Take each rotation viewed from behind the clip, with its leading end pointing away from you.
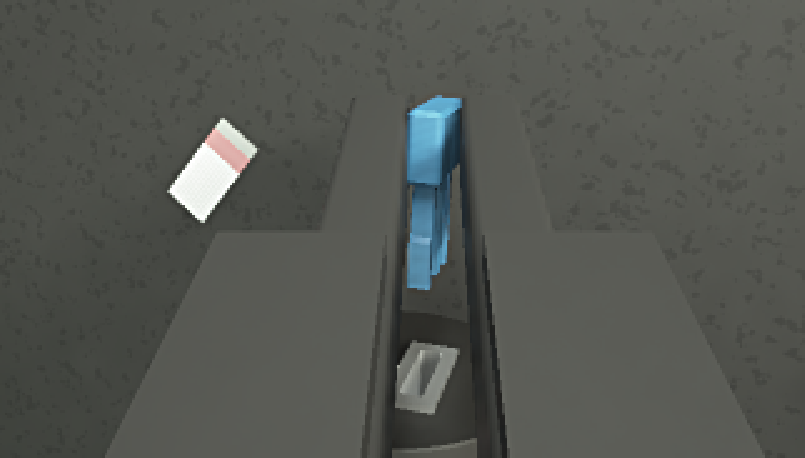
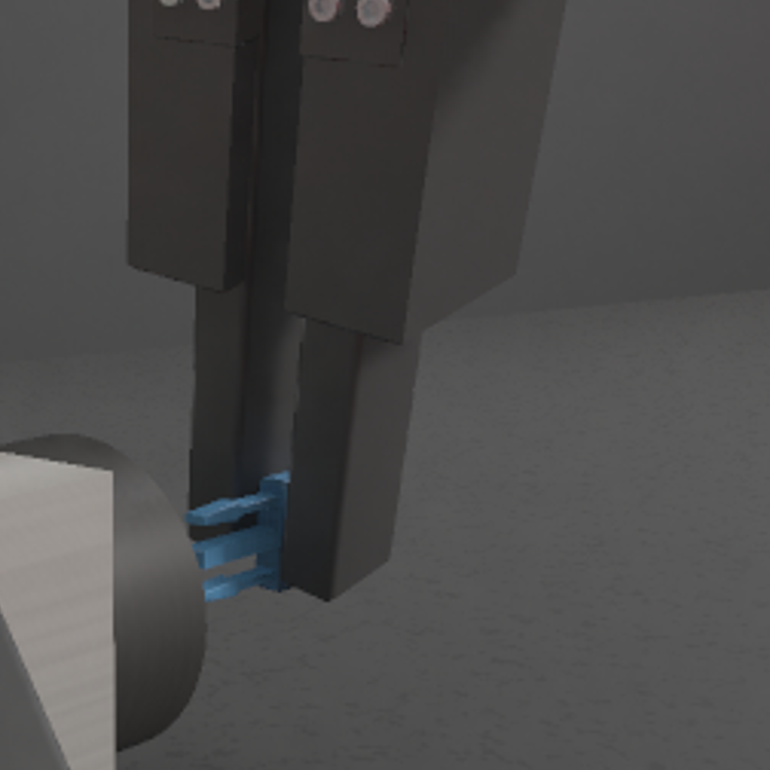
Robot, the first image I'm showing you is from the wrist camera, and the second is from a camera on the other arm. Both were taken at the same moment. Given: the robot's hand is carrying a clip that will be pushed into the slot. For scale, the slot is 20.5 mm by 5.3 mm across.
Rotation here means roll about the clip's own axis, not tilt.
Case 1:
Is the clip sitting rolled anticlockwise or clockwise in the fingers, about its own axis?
clockwise
